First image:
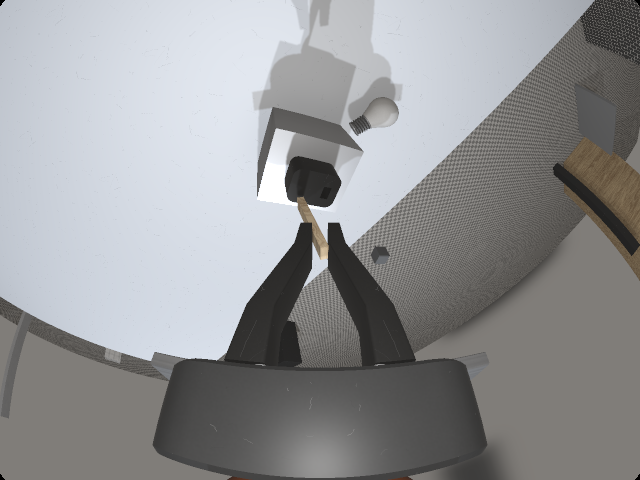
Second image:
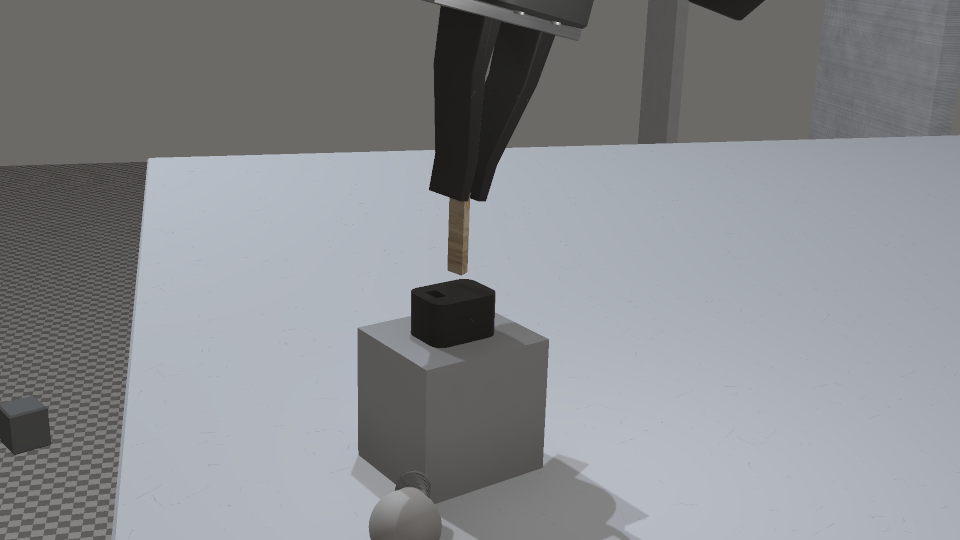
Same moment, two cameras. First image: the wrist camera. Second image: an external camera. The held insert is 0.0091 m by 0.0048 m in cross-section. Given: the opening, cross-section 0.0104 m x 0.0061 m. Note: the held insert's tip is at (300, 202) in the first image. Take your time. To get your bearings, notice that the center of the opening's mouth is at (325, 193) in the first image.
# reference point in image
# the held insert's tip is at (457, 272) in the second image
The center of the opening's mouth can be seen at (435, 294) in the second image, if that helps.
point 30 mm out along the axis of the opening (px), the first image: (335, 217)
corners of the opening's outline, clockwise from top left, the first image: (324, 186), (331, 188), (326, 199), (319, 197)
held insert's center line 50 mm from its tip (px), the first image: (320, 244)
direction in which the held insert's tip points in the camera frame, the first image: [-0.30, -0.61, 0.74]
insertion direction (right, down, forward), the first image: [-0.20, -0.69, 0.70]
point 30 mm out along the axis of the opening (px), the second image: (436, 236)
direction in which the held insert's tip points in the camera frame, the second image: [-0.04, 0.90, 0.43]
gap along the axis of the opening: 6 mm
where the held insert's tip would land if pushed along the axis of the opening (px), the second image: (457, 283)
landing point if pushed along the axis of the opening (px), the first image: (299, 197)

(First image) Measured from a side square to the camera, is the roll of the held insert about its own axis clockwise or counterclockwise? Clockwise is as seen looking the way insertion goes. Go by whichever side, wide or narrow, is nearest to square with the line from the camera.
clockwise

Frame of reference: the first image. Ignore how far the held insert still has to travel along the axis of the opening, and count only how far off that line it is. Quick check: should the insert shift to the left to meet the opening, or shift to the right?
It should shift to the right.

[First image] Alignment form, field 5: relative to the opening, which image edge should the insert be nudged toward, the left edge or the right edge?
Right edge

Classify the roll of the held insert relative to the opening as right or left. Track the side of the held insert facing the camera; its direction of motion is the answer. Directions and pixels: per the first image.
left

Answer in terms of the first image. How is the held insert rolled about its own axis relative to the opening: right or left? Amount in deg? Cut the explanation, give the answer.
left, 19°

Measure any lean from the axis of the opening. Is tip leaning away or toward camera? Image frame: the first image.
away

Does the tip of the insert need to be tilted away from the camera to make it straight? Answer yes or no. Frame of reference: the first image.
no

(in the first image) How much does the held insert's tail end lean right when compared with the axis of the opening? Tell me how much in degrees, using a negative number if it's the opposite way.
7

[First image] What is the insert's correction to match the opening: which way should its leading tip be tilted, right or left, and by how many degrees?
Right, 7 degrees

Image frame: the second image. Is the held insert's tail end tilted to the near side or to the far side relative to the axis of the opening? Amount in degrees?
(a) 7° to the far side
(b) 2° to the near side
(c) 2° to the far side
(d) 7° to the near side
d

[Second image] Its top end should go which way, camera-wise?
Away from the camera.
